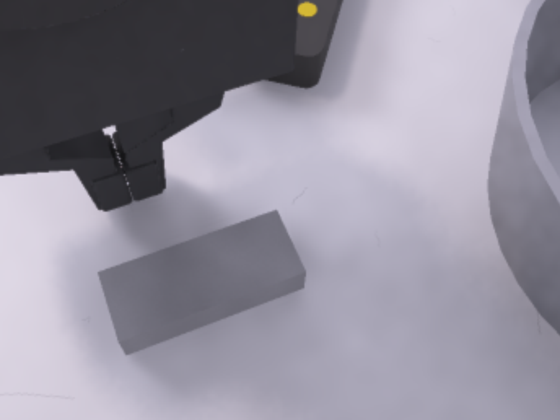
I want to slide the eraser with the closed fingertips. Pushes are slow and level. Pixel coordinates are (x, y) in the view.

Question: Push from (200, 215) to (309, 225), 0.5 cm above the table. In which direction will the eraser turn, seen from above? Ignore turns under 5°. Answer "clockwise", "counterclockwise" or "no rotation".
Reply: clockwise
